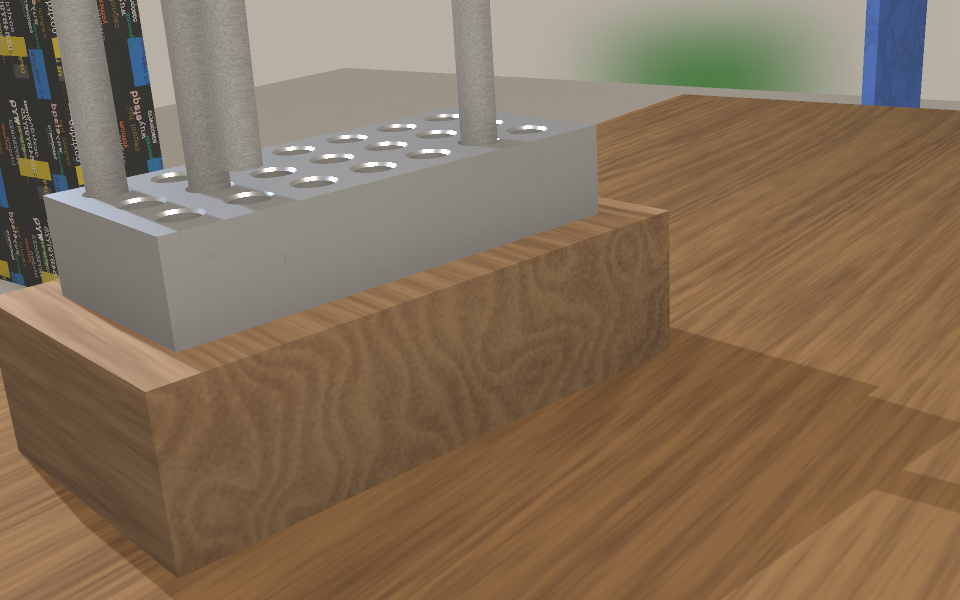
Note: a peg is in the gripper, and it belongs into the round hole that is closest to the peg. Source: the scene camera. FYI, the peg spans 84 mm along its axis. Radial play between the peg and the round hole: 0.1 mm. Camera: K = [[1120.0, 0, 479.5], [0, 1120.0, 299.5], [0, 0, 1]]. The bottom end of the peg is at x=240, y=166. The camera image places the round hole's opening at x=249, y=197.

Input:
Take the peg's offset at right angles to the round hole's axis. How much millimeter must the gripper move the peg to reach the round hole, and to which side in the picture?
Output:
1 mm to the right
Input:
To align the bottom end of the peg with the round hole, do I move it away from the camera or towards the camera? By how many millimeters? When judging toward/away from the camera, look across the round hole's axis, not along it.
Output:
0 mm
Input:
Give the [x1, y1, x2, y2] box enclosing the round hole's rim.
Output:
[226, 192, 271, 203]
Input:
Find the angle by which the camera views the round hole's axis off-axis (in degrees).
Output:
77
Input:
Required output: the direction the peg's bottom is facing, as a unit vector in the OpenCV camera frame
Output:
[0.05, 0.95, 0.32]
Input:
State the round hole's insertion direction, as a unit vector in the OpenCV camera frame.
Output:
[0.06, 0.94, 0.34]
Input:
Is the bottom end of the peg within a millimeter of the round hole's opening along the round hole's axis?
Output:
no
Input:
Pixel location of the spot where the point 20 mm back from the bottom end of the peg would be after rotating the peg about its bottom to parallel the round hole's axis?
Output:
x=229, y=78
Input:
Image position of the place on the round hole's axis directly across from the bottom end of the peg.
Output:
x=244, y=166
